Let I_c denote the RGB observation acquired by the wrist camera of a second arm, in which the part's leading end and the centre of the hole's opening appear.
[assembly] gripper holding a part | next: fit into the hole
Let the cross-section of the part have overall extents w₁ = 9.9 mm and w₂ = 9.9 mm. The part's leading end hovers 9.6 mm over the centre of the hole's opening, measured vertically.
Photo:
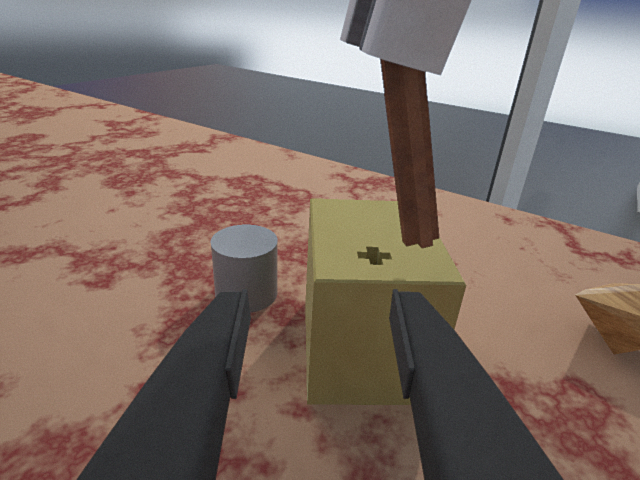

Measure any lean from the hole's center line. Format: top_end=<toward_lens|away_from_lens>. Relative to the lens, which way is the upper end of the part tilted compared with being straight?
top_end=away_from_lens

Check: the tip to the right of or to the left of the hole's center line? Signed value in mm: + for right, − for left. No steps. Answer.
12.7

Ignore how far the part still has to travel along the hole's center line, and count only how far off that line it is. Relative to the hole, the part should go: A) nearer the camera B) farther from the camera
B
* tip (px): (420, 240)
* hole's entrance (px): (374, 255)
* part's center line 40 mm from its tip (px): (406, 97)
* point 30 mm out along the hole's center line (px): (386, 163)
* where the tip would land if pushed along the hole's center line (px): (415, 268)
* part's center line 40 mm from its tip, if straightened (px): (448, 97)
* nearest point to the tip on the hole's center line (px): (378, 228)
